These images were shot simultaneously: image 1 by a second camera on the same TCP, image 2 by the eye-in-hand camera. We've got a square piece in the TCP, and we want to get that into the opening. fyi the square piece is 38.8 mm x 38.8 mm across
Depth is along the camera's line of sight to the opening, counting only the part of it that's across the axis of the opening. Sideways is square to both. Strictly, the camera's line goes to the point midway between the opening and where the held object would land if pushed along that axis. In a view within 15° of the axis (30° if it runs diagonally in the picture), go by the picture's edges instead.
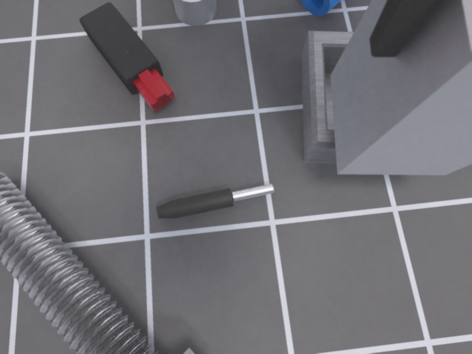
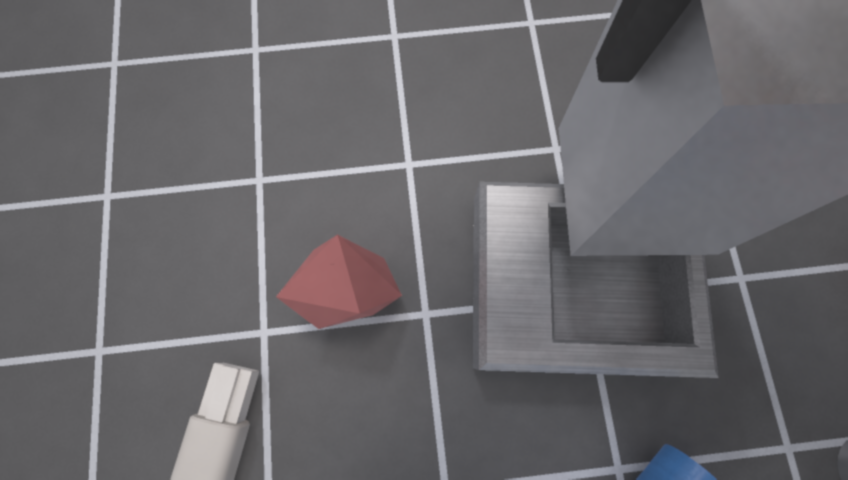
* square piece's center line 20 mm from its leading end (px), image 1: (413, 98)
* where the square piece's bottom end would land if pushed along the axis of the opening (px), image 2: (619, 200)
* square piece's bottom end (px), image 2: (634, 188)
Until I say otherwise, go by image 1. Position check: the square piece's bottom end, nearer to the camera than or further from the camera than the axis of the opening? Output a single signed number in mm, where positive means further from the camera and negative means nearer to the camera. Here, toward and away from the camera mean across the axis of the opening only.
-18
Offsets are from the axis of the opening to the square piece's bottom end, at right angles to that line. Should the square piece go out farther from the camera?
Yes
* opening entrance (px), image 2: (621, 272)
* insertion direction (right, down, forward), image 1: [0.00, 0.30, 0.95]
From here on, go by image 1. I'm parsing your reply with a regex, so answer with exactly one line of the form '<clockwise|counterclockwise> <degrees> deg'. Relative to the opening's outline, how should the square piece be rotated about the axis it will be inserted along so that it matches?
clockwise 1.8 deg
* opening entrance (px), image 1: (373, 86)
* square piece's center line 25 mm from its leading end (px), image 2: (677, 144)
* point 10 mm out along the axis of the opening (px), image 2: (636, 265)
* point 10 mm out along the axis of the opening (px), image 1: (383, 72)
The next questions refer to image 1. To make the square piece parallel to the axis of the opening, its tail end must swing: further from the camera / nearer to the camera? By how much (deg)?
1.3° further
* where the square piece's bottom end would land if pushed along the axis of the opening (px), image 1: (375, 135)
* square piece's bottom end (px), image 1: (385, 123)
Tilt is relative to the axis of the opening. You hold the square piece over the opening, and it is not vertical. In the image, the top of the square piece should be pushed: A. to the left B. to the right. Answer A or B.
A
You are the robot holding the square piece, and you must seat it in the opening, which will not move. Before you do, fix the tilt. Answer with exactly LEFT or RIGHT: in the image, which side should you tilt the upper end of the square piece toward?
LEFT
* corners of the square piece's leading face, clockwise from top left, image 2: (558, 128), (693, 125), (717, 254), (570, 255)
